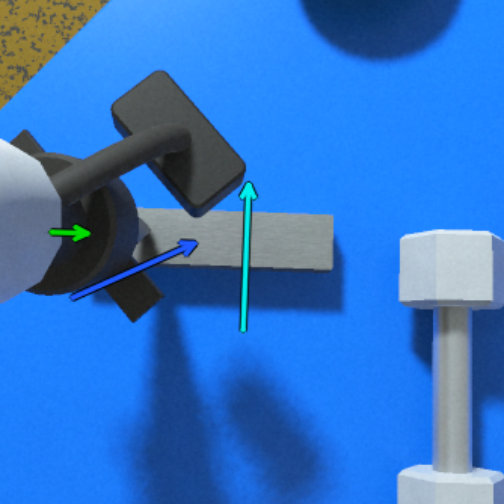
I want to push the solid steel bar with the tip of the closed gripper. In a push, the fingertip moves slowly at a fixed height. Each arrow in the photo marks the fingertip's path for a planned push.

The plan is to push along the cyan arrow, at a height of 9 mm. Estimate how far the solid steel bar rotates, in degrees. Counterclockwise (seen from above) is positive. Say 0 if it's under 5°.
39
